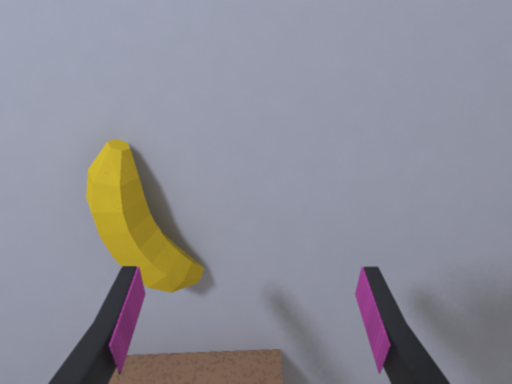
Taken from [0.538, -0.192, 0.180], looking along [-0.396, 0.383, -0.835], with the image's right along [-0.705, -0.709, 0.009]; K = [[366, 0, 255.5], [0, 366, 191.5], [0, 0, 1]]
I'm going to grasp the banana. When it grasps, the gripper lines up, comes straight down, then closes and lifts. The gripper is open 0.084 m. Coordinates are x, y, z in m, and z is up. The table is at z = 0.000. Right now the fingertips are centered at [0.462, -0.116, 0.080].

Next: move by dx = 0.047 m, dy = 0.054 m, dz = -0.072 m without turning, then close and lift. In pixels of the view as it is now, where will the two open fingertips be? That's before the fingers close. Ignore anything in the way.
[48, 190] and [199, 190]

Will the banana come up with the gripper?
Yes.
